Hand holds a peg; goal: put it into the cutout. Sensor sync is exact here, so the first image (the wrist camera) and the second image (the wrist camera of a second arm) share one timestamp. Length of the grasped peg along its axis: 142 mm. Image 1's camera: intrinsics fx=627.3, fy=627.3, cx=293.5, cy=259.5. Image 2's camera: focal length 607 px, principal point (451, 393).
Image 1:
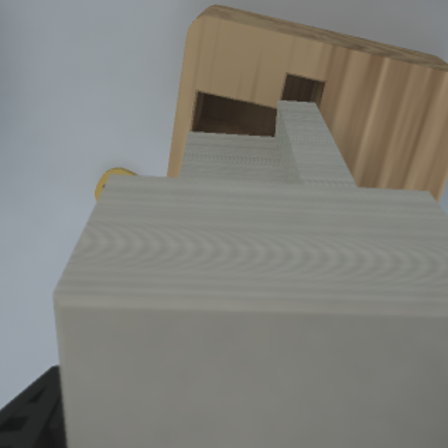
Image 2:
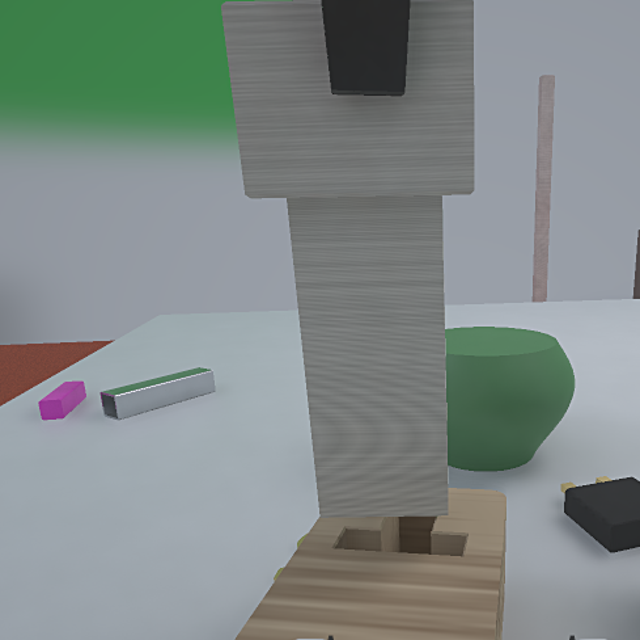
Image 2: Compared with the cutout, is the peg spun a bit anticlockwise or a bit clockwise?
anticlockwise

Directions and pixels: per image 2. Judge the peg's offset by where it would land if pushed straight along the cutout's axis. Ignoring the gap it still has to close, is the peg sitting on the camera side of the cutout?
No

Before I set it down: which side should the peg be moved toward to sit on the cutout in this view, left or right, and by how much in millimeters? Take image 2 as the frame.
Right, 6.6 millimeters

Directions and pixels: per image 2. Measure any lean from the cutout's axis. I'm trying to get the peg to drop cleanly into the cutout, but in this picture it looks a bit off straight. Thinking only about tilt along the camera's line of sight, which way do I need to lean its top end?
Away from the camera

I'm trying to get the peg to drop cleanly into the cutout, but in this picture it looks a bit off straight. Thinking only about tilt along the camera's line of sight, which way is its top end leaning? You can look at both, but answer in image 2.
Toward the camera

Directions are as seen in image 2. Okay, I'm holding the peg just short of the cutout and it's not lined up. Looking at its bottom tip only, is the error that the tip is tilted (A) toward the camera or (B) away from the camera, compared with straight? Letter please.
B
